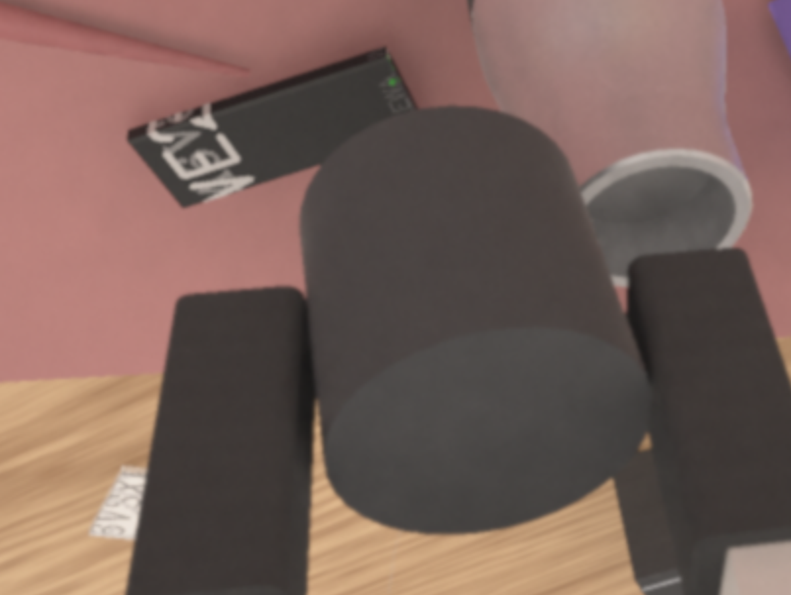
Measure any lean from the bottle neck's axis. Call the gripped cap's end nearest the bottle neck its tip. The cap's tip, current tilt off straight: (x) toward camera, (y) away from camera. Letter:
y
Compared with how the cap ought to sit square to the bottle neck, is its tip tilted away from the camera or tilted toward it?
Away from the camera
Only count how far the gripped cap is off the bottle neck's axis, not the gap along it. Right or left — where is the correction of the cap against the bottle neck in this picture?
Right
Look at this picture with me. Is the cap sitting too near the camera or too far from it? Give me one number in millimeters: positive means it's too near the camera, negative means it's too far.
+13 mm
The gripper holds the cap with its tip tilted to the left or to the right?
The tip is tilted to the left.
